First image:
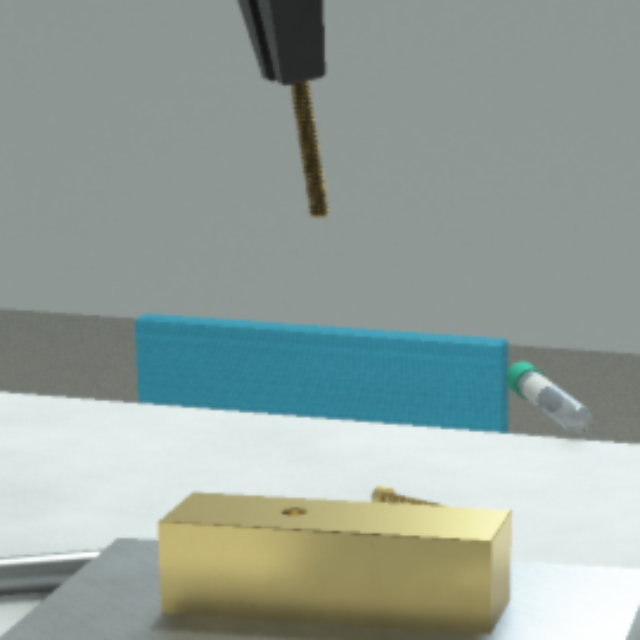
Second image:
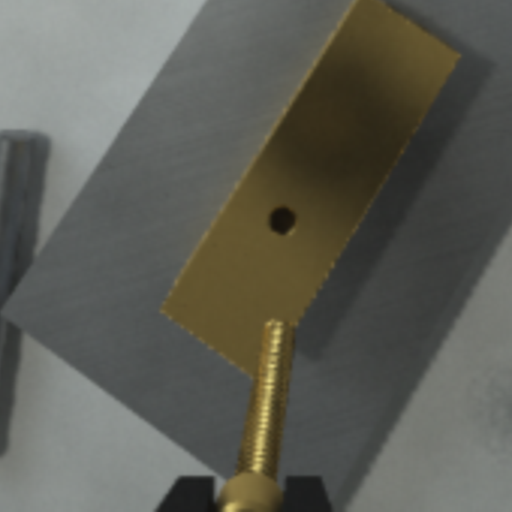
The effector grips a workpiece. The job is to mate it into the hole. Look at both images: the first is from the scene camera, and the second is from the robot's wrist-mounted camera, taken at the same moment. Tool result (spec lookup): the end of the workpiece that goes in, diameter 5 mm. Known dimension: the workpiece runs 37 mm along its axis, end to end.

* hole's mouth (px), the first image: (294, 511)
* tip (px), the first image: (319, 215)
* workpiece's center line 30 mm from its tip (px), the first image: (300, 88)
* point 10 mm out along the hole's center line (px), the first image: (293, 472)
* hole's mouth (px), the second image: (282, 221)
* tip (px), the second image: (278, 334)
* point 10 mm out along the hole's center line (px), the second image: (277, 235)
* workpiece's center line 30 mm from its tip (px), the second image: (253, 492)
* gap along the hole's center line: 73.9 mm
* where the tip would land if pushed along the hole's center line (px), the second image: (308, 192)
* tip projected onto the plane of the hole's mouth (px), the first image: (325, 515)
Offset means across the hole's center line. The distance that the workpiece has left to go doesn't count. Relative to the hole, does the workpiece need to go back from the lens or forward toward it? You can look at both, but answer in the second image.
Back from the lens, 7.4 mm.
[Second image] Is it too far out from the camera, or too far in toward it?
Too far in toward the camera, 7.4 mm.
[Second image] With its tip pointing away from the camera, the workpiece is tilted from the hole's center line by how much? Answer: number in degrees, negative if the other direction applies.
-8
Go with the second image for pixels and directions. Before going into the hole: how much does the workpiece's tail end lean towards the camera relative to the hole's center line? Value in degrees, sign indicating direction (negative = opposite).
-8
